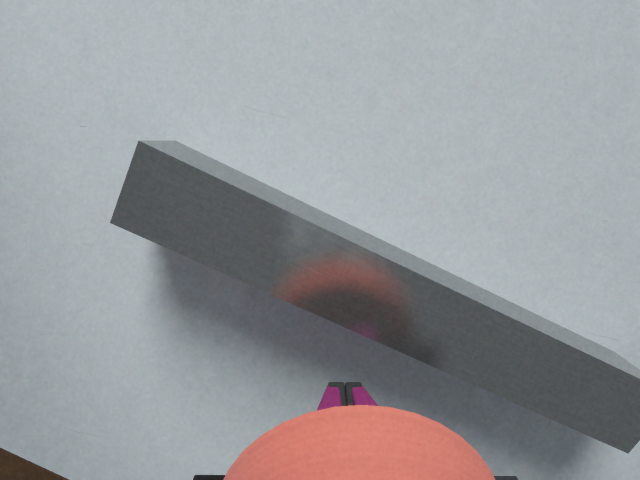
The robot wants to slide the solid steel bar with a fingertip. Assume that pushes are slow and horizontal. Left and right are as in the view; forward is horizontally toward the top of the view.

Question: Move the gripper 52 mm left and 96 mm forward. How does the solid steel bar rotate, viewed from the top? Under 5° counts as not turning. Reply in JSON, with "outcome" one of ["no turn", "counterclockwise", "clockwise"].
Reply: {"outcome": "clockwise"}

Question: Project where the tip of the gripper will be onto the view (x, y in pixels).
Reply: (196, 151)

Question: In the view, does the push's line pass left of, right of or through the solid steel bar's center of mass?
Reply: Left of it
